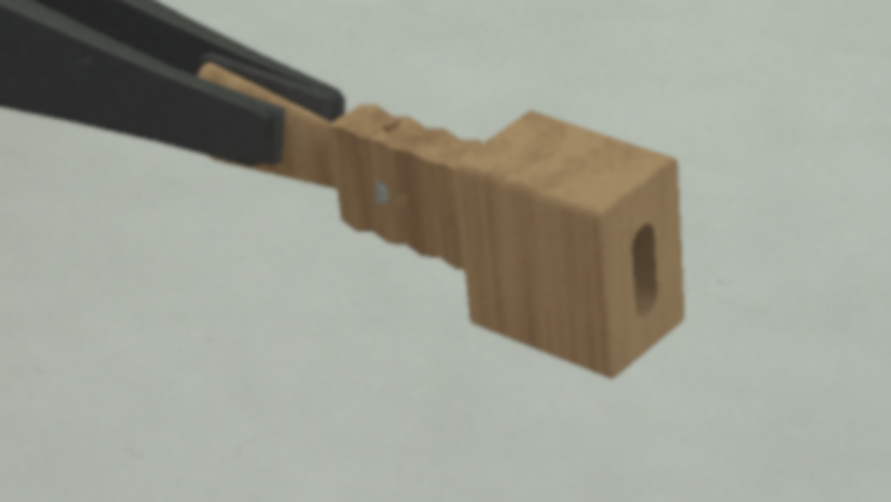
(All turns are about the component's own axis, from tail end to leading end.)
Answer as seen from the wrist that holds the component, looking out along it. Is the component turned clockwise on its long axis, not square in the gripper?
yes
